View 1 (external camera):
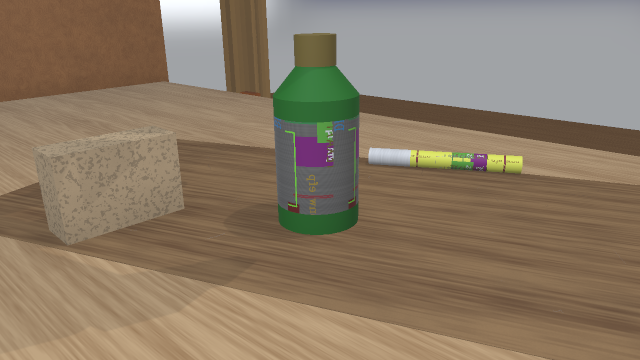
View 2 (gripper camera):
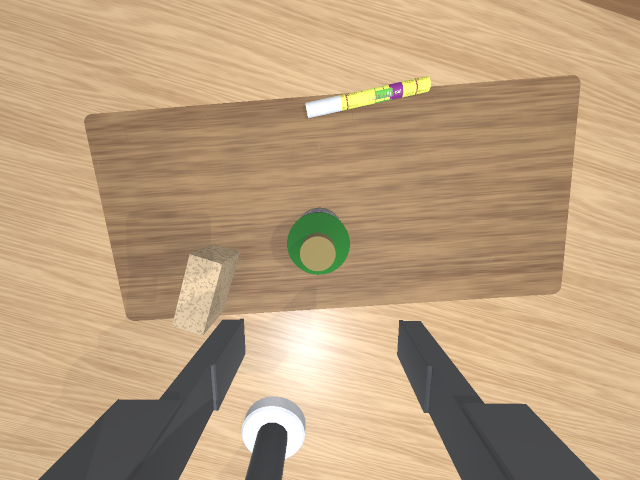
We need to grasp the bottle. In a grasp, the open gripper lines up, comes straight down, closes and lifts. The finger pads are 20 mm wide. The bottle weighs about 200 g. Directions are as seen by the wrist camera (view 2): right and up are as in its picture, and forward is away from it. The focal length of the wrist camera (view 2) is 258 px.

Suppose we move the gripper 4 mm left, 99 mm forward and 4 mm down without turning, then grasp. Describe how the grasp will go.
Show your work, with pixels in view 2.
Open fingertips: (272, 299) and (360, 300)
Their height above the table: 109 mm
Way in: clear.
Between the pads: nothing. They close 23 mm to the side of it.
Answer: The fingers miss it, and close on air.

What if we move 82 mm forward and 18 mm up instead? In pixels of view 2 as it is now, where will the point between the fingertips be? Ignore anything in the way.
(320, 278)

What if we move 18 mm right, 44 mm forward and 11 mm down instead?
(347, 328)
